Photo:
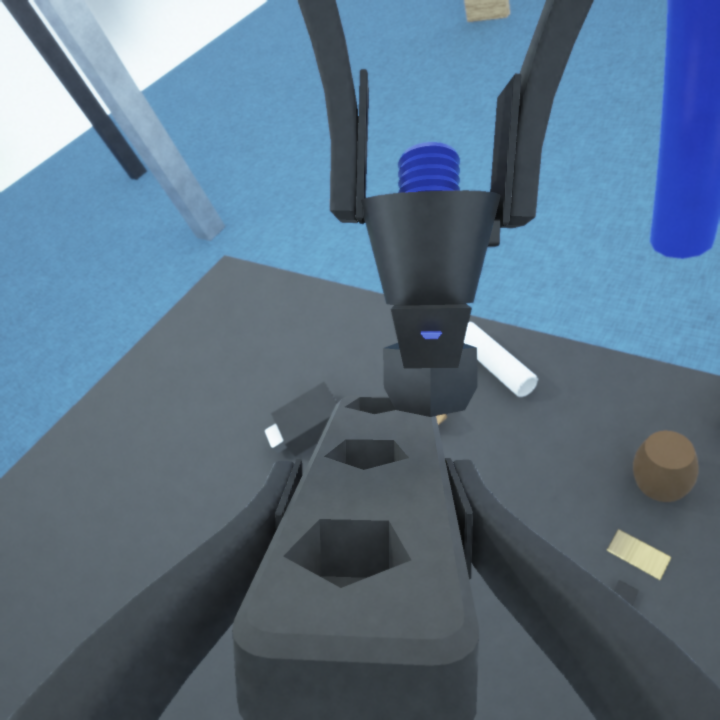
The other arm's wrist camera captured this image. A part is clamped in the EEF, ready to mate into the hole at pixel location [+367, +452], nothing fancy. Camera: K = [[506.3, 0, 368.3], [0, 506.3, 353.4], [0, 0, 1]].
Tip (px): [429, 407]
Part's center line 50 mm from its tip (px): [428, 222]
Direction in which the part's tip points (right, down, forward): [0.02, 0.99, 0.15]
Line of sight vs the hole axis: 69 degrees
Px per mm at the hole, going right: 3.3
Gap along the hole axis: 17 mm
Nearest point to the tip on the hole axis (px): [366, 398]
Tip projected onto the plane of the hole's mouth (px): [429, 464]

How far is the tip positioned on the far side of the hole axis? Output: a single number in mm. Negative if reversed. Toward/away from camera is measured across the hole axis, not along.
-9

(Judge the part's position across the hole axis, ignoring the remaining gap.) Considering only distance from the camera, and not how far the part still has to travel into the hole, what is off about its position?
It is too close to the camera

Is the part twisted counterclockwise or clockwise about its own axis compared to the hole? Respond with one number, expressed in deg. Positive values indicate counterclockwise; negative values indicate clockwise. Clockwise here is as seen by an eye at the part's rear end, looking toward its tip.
-2

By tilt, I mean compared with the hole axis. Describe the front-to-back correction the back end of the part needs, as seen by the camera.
Leaning toward the camera

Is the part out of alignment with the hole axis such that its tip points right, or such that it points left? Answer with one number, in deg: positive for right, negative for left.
1

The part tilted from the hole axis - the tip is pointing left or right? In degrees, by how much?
Right, 1 degree
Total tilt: 2 degrees
